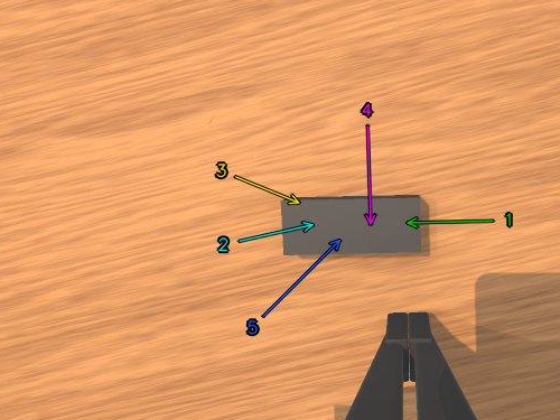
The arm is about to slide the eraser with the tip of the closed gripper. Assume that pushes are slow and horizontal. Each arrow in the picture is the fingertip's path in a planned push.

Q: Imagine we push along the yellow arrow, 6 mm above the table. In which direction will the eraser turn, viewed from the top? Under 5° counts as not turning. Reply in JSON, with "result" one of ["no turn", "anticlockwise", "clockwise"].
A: {"result": "no turn"}
